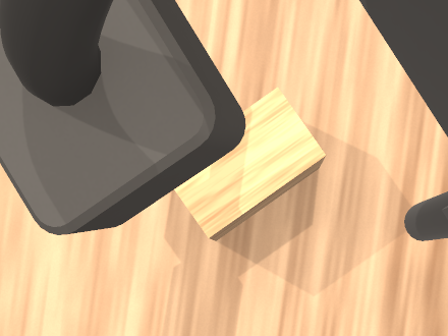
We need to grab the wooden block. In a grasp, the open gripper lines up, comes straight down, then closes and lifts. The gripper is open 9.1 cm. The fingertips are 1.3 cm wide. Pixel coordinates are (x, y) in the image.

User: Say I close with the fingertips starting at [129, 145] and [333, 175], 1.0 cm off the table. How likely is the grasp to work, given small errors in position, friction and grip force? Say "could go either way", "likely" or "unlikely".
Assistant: likely
